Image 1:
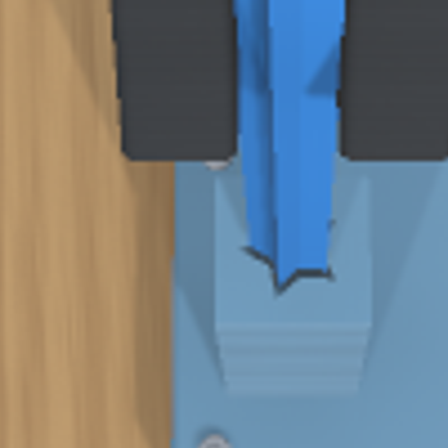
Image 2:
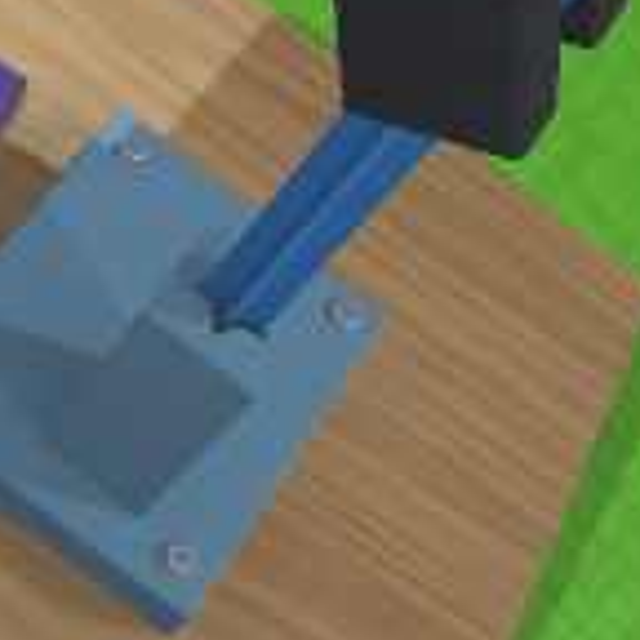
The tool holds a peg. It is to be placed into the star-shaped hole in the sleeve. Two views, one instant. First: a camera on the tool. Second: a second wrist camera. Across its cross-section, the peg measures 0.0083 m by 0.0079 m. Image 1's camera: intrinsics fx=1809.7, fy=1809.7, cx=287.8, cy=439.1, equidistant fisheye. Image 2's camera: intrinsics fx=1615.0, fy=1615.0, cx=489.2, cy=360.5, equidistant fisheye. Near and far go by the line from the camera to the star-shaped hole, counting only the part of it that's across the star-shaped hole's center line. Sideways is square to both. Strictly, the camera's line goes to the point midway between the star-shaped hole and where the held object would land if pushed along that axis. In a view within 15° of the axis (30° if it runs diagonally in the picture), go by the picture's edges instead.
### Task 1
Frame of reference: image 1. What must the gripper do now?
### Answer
It's lined up and straight, so guide it straight in.

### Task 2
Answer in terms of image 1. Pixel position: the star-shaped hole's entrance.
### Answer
(292, 249)

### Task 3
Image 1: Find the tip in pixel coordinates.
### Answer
(292, 246)

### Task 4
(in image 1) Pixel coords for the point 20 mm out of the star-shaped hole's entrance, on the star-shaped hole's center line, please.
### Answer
(293, 194)

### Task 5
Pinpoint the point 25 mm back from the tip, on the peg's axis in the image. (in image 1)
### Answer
(291, 173)

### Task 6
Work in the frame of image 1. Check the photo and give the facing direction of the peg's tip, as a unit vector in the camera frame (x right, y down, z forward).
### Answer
[0.00, 0.15, 0.99]

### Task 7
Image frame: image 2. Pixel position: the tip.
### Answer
(241, 297)

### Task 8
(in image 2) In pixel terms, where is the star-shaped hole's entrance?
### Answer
(237, 302)

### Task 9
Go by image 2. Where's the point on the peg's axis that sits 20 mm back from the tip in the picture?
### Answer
(314, 212)

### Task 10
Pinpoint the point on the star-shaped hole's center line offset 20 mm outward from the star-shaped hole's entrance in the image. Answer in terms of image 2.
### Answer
(309, 217)

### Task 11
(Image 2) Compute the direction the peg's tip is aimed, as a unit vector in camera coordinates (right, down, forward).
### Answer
[-0.48, 0.39, 0.79]

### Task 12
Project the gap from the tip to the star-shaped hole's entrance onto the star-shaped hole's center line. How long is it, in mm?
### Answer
1 mm

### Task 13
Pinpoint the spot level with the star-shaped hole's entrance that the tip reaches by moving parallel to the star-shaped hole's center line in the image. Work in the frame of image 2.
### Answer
(237, 302)

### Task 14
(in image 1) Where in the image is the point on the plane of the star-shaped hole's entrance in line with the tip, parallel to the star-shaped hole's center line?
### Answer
(292, 249)

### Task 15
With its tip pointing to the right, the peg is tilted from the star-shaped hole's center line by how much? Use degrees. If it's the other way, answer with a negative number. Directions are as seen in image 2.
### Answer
0
